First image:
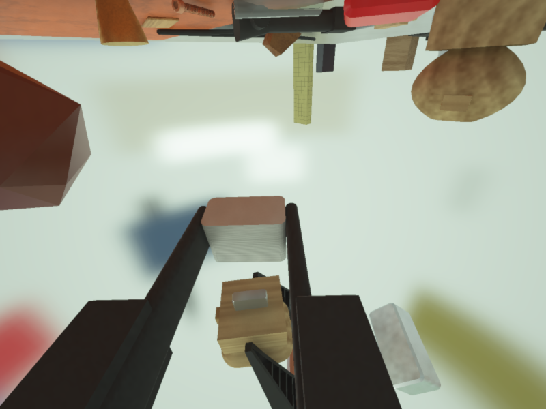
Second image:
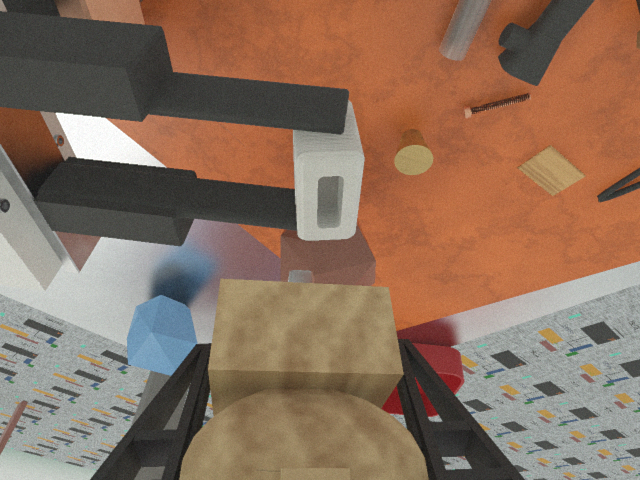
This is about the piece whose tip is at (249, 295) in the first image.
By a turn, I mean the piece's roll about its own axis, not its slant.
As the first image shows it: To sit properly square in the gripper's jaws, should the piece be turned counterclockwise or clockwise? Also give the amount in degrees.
Clockwise, 7°
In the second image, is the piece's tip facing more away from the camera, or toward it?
Away
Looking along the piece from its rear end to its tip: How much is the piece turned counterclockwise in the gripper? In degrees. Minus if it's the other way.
-7
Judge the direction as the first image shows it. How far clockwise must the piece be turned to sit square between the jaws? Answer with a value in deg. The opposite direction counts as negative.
7
